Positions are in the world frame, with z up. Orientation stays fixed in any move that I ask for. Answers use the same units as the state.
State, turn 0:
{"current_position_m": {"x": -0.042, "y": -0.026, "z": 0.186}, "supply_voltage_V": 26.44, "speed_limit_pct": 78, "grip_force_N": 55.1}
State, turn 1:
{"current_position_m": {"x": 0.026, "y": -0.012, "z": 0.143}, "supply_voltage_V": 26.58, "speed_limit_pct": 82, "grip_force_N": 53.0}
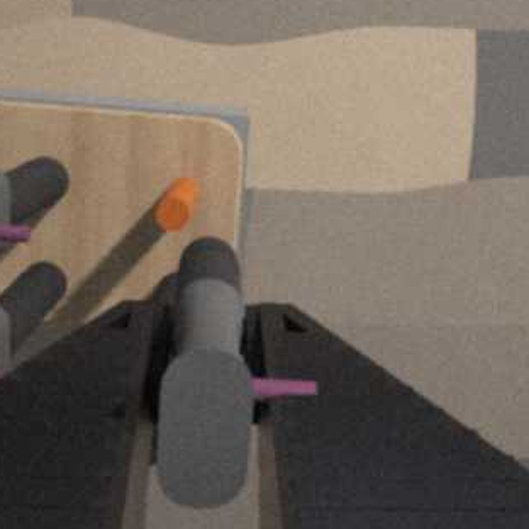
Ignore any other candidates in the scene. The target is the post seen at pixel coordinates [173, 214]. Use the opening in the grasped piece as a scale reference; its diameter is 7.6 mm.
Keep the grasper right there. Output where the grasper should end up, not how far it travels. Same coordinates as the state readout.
{"x": 0.026, "y": -0.012, "z": 0.143}
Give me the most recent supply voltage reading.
26.58 V
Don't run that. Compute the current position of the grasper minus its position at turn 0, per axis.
{"x": 0.068, "y": 0.014, "z": -0.043}
